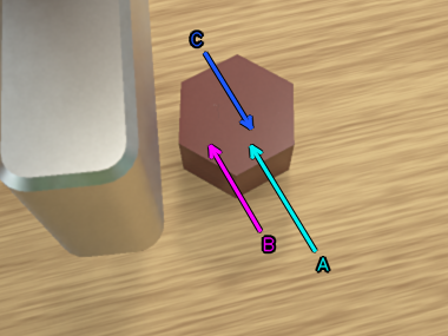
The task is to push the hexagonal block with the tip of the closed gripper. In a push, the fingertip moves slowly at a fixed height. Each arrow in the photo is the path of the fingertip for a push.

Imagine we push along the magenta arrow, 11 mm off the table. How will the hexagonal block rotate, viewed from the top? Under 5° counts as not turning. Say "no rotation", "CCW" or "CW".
CW
